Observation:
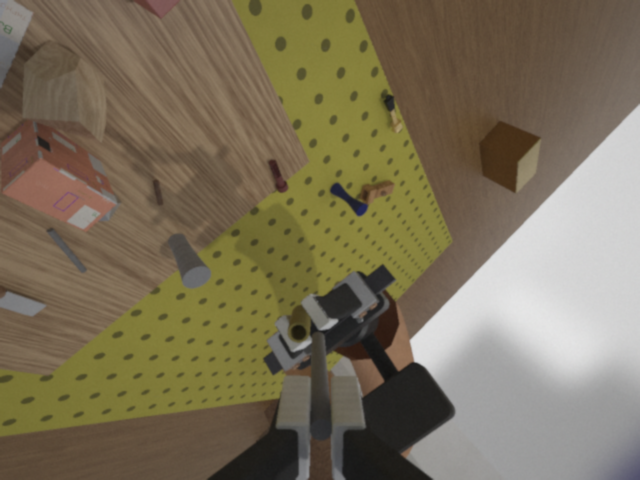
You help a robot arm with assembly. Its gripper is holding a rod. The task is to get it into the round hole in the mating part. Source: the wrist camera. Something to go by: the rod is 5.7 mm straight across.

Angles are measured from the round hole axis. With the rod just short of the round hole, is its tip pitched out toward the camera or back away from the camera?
Back away from the camera
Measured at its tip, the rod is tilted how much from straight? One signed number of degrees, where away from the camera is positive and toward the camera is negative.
+3.4°
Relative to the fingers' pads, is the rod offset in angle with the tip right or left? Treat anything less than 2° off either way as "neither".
neither
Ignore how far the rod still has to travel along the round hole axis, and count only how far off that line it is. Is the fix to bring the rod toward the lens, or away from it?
Away from the lens, 2 mm.
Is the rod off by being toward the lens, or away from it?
Toward the lens, 2 mm.
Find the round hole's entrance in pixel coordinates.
(298, 332)
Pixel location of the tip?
(318, 338)
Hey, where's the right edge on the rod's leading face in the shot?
(324, 338)
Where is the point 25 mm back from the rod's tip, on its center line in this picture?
(318, 365)
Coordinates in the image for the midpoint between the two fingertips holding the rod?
(320, 400)
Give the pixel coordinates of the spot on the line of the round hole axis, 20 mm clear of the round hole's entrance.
(294, 354)
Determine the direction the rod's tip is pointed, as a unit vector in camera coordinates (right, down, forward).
[-0.02, -0.08, 1.00]
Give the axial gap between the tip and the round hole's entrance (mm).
7
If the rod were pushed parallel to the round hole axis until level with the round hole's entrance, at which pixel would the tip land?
(318, 331)
